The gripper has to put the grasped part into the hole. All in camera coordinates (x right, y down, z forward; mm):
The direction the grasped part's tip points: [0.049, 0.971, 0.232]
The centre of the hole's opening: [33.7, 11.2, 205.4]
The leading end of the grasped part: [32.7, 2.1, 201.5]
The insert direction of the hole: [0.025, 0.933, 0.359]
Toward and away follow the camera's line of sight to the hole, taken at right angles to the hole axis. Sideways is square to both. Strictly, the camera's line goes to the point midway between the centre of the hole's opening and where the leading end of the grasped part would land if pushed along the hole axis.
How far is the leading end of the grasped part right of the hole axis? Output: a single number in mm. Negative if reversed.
-0.6
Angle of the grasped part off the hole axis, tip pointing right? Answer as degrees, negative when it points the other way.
+3
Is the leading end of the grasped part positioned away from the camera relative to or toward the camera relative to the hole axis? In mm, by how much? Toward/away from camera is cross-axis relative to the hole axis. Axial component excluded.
toward, 0.5 mm
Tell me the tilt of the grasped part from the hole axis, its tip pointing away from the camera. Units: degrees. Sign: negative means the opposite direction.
-7
